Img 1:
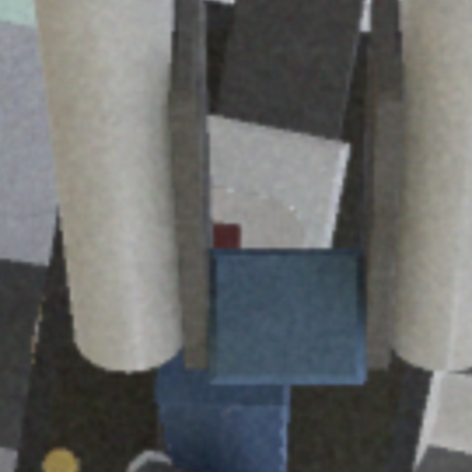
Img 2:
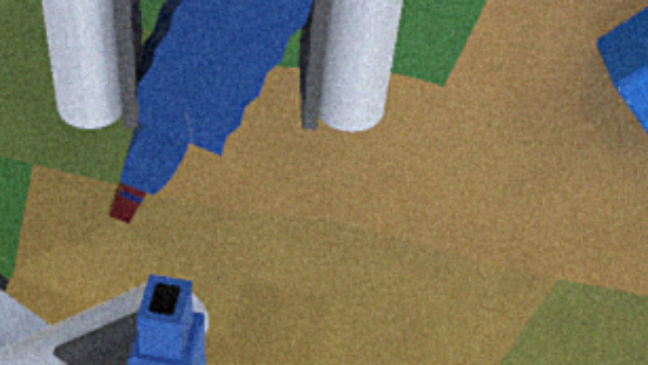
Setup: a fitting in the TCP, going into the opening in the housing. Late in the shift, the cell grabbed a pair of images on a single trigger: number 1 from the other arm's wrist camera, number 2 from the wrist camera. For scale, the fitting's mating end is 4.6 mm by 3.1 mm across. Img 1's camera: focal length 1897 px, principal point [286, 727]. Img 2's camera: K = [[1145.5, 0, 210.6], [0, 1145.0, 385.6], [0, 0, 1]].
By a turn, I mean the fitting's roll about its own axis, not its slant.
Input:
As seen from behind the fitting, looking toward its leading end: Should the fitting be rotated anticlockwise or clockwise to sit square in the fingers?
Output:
anticlockwise
